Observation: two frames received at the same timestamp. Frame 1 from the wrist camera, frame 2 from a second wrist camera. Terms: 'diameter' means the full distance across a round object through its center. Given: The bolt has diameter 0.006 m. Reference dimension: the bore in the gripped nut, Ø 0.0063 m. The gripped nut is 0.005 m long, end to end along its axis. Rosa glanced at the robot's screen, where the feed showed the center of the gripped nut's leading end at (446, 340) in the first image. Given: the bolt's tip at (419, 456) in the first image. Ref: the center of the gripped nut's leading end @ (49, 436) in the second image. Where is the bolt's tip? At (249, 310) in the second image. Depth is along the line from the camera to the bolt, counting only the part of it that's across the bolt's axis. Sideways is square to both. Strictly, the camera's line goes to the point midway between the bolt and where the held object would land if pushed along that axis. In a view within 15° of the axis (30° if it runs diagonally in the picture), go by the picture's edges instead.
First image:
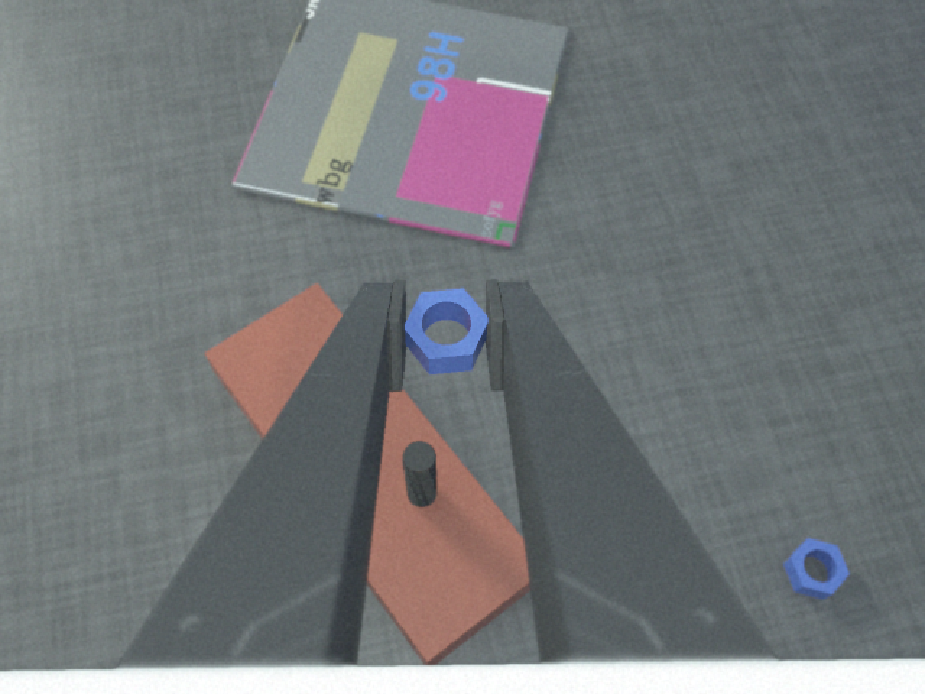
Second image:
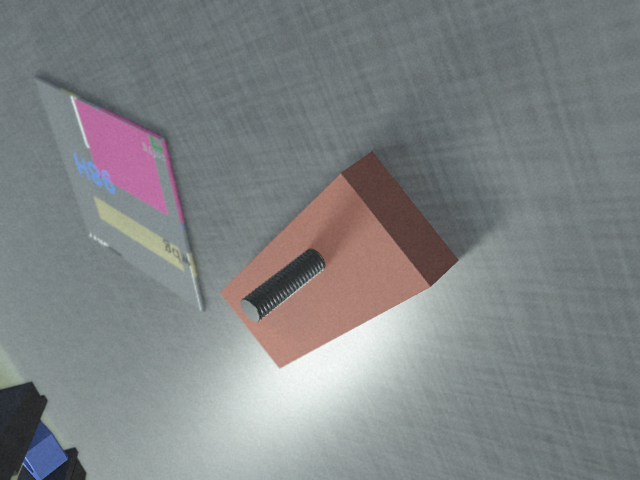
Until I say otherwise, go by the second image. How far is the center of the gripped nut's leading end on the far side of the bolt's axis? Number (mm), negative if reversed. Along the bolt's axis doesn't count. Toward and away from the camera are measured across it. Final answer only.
-2.8

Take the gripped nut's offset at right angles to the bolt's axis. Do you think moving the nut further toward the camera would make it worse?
Yes
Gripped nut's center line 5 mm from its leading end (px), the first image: (446, 323)
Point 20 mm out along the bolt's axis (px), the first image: (415, 411)
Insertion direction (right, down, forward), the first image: [-0.01, 0.45, 0.90]
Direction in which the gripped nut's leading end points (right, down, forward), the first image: [-0.01, 0.45, 0.90]
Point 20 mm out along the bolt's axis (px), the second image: (173, 370)
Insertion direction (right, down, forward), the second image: [0.66, -0.50, 0.56]
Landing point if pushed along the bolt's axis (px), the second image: (242, 291)
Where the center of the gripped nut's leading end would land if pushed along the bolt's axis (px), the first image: (447, 456)

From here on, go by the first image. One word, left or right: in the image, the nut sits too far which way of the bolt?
right

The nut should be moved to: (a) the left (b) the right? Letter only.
a
